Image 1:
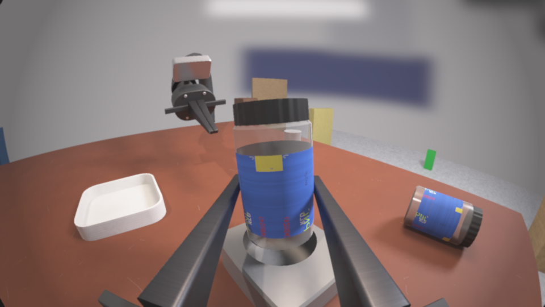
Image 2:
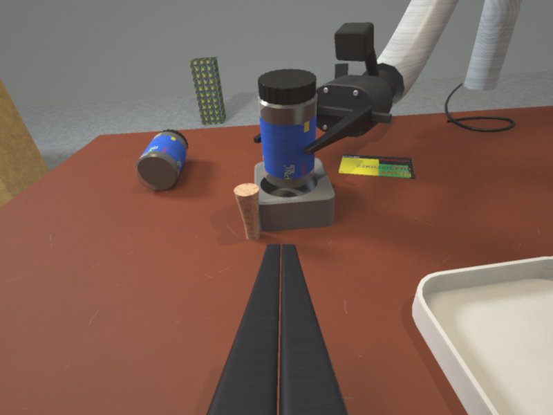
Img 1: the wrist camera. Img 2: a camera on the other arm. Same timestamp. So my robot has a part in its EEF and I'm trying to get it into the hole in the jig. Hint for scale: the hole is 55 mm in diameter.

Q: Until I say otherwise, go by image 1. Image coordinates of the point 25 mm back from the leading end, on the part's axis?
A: (277, 200)

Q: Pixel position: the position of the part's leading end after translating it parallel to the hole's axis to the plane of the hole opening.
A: (280, 239)

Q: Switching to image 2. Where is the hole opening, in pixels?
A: (288, 182)

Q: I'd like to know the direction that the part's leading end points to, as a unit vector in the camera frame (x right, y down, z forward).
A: [0.05, 0.75, 0.66]

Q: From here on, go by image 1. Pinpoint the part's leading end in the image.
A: (280, 231)

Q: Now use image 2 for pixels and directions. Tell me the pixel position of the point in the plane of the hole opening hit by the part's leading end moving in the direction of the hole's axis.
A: (289, 181)

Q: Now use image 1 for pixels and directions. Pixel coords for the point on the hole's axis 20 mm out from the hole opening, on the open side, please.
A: (280, 216)

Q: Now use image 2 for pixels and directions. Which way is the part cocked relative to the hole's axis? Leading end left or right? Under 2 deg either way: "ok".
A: ok

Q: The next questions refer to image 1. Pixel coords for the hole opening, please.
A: (280, 237)

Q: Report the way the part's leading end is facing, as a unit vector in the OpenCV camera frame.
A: [0.08, 0.98, 0.21]

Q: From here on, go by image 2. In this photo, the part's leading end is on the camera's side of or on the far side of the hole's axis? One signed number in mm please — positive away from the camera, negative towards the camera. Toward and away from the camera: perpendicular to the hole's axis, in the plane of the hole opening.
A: 1

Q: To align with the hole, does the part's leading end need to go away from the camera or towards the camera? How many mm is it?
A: 1 mm towards

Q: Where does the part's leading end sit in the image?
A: (289, 174)

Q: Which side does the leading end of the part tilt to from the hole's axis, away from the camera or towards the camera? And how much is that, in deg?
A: 7 deg away

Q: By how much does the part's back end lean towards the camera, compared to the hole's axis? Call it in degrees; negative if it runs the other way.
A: 7

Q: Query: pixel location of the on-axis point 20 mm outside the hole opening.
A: (287, 163)

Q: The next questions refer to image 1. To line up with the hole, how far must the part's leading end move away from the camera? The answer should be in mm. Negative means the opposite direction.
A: 1
